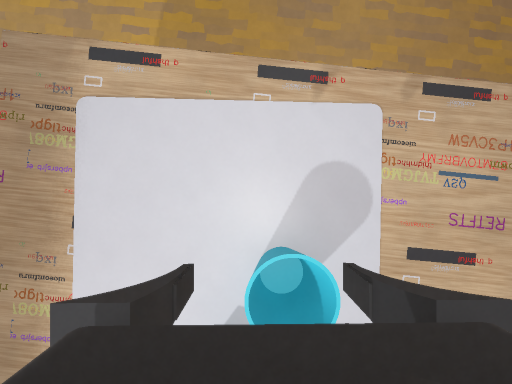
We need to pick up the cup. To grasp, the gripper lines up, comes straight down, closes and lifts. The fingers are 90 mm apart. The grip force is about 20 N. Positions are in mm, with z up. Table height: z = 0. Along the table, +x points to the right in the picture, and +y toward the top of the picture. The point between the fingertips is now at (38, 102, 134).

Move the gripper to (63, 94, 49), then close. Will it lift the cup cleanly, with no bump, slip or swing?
No.
